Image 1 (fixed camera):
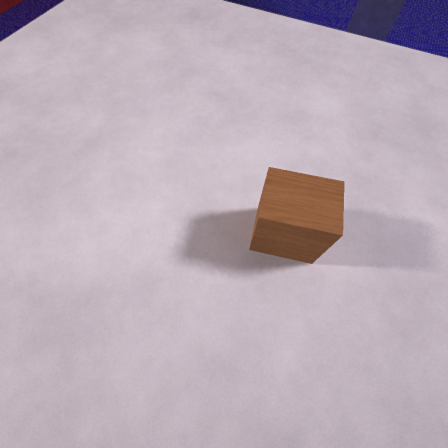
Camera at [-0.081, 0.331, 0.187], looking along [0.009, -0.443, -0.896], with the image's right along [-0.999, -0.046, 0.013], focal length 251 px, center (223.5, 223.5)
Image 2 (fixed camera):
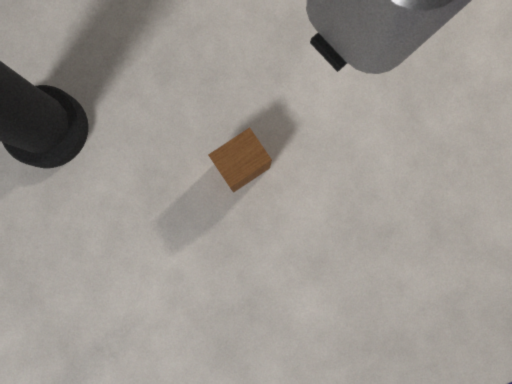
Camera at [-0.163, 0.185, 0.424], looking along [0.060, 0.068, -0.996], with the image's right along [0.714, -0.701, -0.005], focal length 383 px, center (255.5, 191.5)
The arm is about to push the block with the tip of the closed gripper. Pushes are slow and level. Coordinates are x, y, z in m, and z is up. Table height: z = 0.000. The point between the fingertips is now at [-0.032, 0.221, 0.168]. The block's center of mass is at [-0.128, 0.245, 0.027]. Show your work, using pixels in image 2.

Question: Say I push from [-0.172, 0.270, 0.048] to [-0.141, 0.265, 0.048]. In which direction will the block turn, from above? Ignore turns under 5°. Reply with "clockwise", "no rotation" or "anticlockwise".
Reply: Center of mass: [241, 162]
Path: [190, 171] to [217, 153]
Looking along the push, its line passes 0.017 m left of the center of mass.
Pushing on the left turns it clockwise.
Answer: clockwise
